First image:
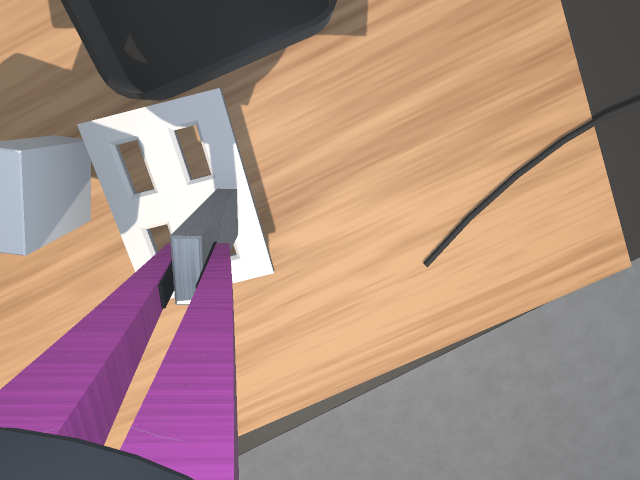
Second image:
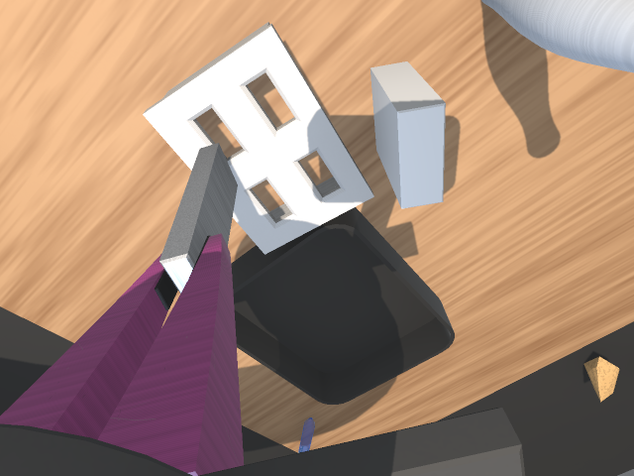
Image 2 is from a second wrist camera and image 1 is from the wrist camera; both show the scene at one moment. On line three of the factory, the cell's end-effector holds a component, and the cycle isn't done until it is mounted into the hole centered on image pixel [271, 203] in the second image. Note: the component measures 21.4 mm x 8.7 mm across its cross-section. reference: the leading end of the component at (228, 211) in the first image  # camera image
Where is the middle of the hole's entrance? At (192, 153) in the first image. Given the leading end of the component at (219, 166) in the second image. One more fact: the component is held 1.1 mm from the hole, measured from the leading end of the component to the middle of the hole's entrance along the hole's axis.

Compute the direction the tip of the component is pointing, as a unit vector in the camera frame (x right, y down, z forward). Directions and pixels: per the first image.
[-0.05, -0.29, 0.96]
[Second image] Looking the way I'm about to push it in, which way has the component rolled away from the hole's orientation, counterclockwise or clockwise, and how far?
Clockwise, 15.0°.
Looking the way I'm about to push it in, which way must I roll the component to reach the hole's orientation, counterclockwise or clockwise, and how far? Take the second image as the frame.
Counterclockwise, 15.0°.
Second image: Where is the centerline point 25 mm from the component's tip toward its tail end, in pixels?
(212, 195)
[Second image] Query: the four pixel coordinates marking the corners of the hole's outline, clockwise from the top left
(248, 191), (266, 181), (292, 215), (275, 225)
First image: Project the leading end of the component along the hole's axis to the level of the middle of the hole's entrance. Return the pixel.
(228, 211)
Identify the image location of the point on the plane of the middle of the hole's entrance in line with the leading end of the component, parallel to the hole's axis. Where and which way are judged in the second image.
(219, 165)
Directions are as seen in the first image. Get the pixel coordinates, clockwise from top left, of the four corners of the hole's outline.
(172, 130), (194, 125), (210, 175), (189, 180)
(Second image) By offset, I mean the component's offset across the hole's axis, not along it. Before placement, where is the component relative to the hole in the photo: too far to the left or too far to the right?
It's too far to the left.
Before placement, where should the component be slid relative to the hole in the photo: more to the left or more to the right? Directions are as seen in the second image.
It should be slid more to the right.
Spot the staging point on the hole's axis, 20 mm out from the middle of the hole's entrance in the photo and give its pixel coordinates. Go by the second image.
(270, 227)
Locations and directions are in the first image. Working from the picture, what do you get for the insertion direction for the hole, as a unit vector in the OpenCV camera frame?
[-0.05, -0.29, 0.96]
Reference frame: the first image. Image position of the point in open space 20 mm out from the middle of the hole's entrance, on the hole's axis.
(180, 158)
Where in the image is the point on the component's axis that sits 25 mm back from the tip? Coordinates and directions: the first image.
(218, 225)
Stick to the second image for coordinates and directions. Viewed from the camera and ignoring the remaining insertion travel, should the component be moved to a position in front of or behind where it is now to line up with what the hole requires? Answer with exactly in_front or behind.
behind
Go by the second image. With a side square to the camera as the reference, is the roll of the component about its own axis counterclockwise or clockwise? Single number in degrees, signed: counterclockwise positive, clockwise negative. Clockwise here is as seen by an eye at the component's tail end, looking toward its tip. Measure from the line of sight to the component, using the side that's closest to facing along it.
35.4
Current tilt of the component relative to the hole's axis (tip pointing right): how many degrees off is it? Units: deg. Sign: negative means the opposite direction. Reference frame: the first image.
0.0
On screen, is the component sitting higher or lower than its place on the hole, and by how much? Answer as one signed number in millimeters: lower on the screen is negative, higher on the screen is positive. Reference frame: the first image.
-26.4 mm
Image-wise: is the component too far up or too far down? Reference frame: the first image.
Too far down
